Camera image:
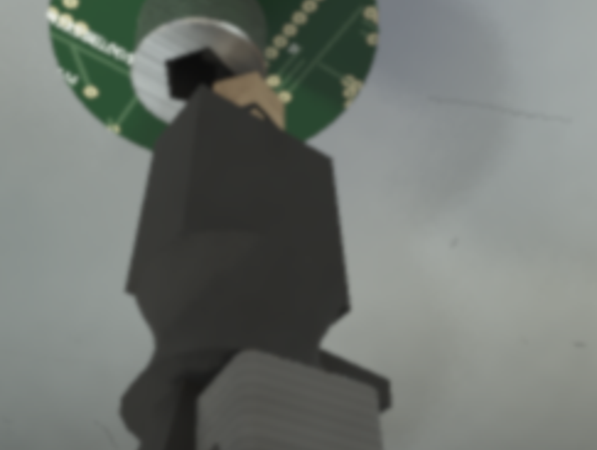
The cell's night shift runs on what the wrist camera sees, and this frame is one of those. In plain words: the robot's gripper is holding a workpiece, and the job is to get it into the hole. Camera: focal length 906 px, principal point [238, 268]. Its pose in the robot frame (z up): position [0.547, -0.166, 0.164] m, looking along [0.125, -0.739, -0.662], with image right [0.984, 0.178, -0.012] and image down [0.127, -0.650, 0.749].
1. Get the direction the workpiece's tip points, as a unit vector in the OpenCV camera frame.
[0.03, -0.74, 0.67]
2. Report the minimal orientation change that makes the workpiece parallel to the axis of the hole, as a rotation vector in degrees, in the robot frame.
[1, 1, 0]
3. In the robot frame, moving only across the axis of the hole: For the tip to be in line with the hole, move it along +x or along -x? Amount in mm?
-x, 7 mm
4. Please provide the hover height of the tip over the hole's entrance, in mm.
2 mm
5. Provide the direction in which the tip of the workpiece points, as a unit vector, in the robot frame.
[0.02, -0.01, -1.00]
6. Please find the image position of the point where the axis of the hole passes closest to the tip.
[198, 87]
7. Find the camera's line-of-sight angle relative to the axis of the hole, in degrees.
37°
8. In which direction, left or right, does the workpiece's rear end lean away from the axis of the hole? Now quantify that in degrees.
Left, 1°
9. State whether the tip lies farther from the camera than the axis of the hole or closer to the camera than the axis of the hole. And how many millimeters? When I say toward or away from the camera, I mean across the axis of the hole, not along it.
Farther, 2 mm
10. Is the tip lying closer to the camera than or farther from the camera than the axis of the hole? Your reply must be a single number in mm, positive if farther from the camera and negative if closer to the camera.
2
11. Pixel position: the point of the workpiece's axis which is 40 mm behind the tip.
[237, 319]
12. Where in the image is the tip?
[245, 100]
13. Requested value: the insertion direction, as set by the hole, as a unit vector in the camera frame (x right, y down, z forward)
[0.01, -0.75, 0.66]
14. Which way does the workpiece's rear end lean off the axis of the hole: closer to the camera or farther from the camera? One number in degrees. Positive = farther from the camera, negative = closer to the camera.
-1
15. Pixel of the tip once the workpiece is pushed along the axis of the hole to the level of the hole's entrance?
[245, 91]
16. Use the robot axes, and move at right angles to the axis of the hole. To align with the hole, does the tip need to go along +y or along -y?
+y
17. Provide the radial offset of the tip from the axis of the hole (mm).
7 mm
